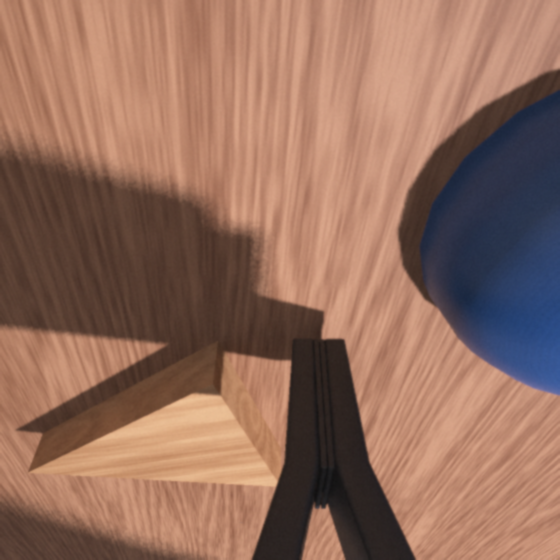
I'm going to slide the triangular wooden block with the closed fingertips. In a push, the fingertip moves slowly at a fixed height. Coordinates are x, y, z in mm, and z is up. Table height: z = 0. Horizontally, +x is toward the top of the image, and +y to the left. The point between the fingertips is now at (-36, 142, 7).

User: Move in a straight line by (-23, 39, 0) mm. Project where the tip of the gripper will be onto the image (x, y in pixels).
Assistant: (167, 415)

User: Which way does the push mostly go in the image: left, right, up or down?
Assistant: left

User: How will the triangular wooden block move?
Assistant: It slides, and turns counterclockwise by about 15° (seen from above).
